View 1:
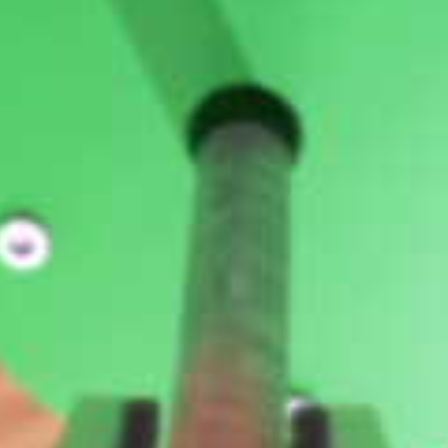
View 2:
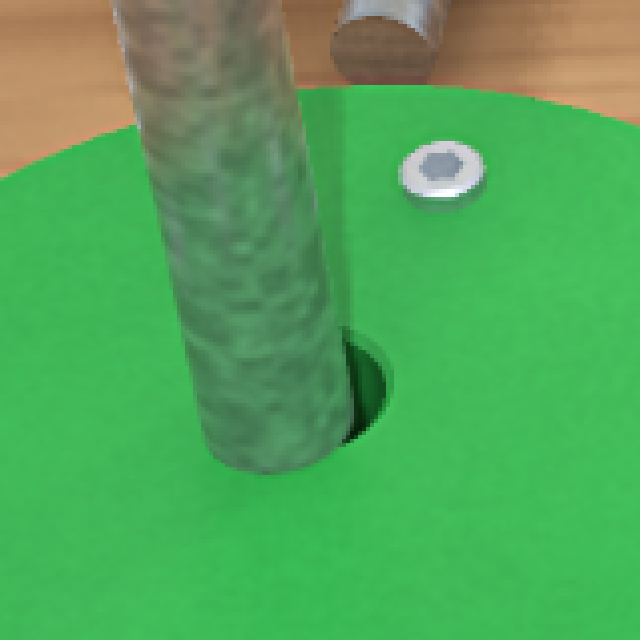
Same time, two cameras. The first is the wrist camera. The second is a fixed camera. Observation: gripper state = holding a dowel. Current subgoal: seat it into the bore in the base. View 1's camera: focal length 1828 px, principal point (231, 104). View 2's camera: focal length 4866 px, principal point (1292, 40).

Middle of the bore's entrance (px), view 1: (244, 137)
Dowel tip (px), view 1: (244, 165)
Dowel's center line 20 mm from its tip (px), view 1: (236, 301)
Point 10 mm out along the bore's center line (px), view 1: (242, 199)
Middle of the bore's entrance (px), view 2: (297, 389)
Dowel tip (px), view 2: (278, 419)
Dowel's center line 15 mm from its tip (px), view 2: (235, 198)
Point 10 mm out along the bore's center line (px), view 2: (271, 244)
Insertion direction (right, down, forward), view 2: [-0.01, 0.76, 0.65]
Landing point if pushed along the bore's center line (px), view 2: (279, 422)
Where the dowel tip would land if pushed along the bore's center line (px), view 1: (244, 163)
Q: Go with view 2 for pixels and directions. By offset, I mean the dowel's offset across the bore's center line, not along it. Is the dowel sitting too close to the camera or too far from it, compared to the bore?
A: Too close
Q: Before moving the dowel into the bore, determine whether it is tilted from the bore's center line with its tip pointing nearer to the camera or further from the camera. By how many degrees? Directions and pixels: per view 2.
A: 0 degrees
